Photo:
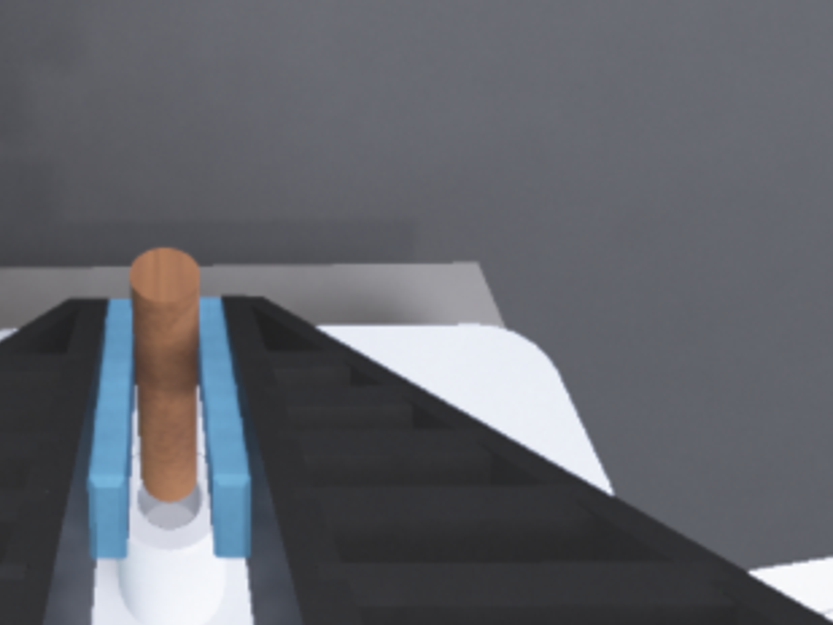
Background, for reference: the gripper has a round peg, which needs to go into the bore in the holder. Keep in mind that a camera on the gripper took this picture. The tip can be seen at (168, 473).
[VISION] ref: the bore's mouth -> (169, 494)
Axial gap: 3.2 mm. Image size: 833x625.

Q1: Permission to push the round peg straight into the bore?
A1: Yes. It's lined up and straight, so push it straight in.

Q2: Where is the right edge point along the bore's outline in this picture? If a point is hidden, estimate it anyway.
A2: (201, 494)

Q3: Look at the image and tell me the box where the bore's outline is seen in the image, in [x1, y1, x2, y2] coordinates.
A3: [137, 465, 201, 526]

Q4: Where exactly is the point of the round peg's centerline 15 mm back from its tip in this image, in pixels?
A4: (166, 377)

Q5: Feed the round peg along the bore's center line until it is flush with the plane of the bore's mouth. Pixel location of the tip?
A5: (169, 492)

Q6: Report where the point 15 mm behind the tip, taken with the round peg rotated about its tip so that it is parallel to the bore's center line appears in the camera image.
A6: (166, 373)

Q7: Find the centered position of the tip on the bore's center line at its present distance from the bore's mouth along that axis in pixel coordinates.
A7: (168, 476)

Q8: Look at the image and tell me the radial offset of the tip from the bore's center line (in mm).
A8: 0
